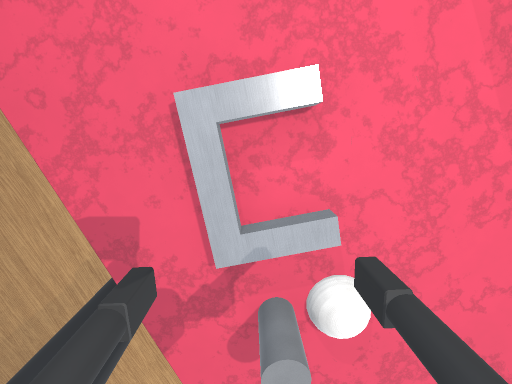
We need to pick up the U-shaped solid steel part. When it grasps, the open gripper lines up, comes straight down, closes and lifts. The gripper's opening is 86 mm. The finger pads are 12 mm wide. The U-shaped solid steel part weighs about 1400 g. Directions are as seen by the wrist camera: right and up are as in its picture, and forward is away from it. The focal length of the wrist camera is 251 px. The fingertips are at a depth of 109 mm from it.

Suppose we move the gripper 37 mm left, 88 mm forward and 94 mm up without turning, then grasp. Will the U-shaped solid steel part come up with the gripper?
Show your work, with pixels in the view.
Open fingertips: (153, 120) and (263, 116)
Their height above the table: 14 mm
Way in: a finger hits the U-shaped solid steel part at (275, 106).
Answer: No

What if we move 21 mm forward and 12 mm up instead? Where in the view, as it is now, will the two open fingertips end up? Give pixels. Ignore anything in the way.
(172, 243) and (338, 235)

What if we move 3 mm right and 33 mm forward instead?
(184, 260) and (335, 253)

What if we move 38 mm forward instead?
(182, 258) and (328, 251)

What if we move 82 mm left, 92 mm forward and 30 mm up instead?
(98, 203) and (206, 198)

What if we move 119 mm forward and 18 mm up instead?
(208, 215) and (302, 211)

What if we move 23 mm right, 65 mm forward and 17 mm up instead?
(226, 222) and (350, 217)

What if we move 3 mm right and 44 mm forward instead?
(189, 255) and (330, 249)

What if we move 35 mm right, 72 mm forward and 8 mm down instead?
(245, 257) and (363, 251)
